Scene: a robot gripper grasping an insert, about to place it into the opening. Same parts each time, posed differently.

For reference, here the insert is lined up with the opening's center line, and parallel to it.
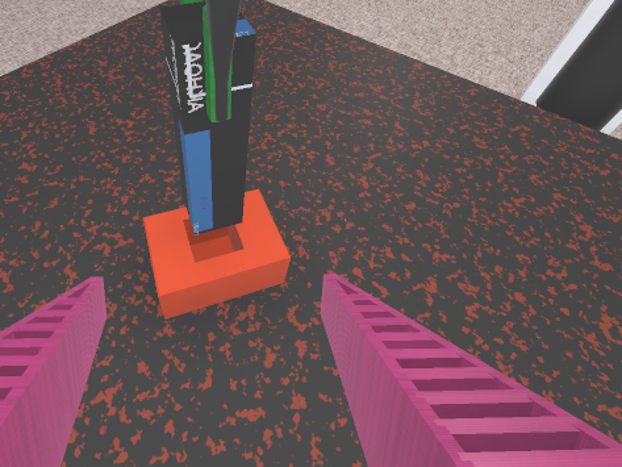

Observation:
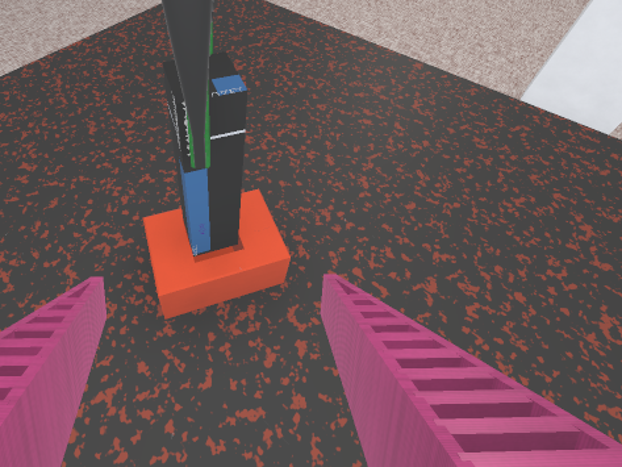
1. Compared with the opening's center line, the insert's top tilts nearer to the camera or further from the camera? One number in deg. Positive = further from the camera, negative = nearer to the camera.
0.0
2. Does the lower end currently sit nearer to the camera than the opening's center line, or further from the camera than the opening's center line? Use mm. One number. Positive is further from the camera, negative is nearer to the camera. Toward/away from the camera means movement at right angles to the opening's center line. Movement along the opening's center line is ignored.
-0.4
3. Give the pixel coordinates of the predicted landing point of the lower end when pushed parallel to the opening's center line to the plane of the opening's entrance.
[209, 234]

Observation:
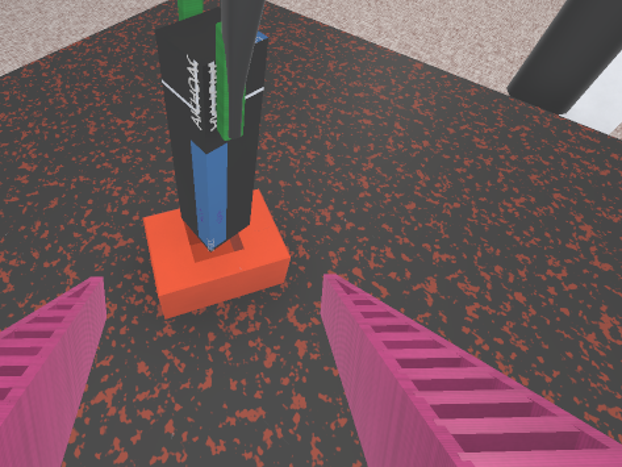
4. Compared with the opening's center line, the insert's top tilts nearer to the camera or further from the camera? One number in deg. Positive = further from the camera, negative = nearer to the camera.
0.0
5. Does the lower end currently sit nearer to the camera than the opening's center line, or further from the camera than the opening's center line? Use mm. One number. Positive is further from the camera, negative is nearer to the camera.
-7.4
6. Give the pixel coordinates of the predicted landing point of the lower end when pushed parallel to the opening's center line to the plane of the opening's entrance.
[215, 245]

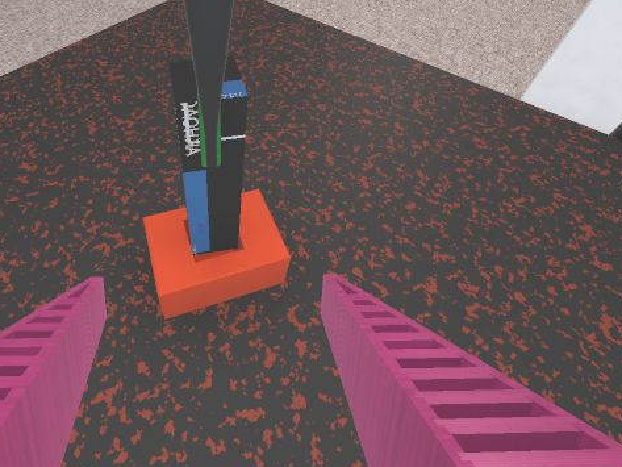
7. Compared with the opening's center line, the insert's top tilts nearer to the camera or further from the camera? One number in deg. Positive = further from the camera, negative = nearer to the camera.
0.0
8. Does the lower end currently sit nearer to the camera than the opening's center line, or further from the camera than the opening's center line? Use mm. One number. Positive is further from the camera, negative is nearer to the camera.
-0.4
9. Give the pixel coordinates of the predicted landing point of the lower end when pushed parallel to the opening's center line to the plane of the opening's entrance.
[212, 234]

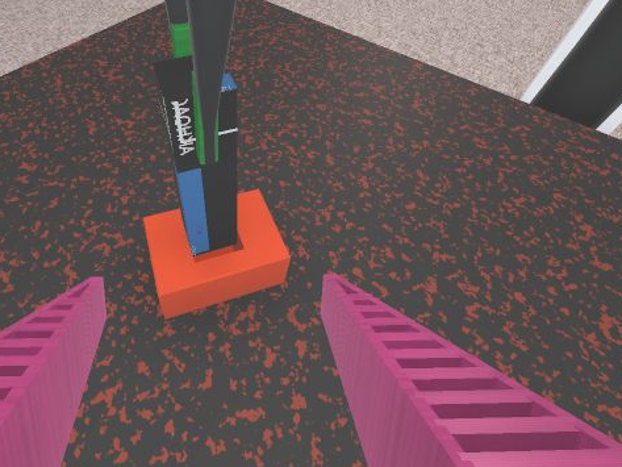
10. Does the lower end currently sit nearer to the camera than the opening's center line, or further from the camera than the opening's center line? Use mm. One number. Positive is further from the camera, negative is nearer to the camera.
-0.6
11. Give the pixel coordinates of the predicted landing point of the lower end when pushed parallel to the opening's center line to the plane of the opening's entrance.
[209, 235]

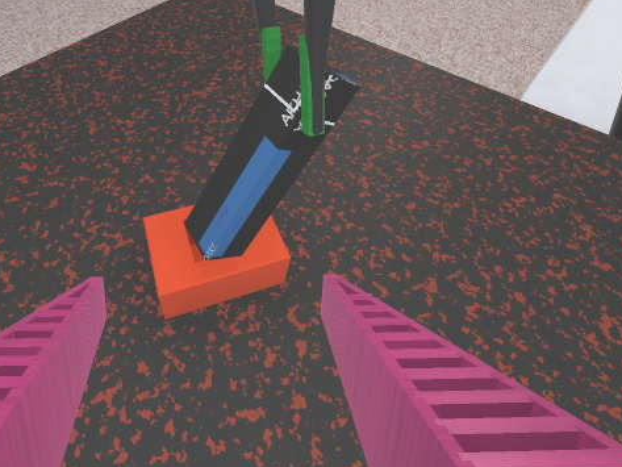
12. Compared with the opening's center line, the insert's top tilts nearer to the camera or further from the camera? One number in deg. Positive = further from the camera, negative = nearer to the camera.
17.9
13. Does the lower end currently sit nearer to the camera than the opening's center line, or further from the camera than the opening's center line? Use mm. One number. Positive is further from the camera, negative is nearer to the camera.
-10.2
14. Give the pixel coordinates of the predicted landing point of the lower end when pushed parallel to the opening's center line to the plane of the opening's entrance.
[213, 249]

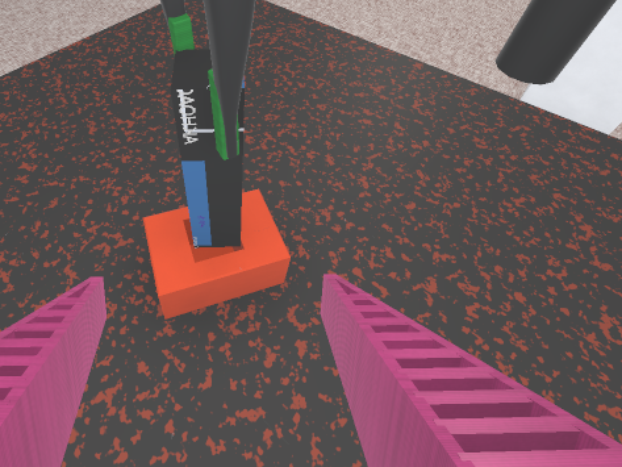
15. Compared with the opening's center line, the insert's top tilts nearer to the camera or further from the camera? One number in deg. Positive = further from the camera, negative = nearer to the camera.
0.6
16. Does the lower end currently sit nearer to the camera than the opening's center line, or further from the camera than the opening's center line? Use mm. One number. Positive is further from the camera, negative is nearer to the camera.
1.0
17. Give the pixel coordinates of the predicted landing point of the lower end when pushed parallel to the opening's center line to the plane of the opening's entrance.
[217, 232]

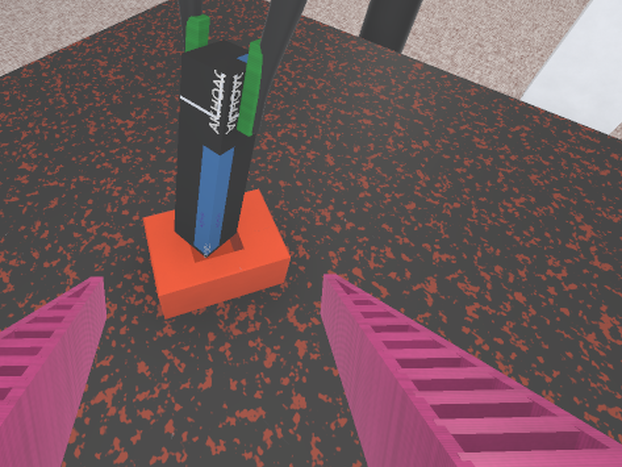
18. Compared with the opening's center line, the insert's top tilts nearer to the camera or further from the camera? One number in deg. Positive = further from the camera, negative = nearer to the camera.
8.8
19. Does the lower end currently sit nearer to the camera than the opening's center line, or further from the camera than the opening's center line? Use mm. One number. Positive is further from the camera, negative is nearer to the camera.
-0.2
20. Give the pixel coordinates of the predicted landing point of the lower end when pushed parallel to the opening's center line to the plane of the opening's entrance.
[205, 234]
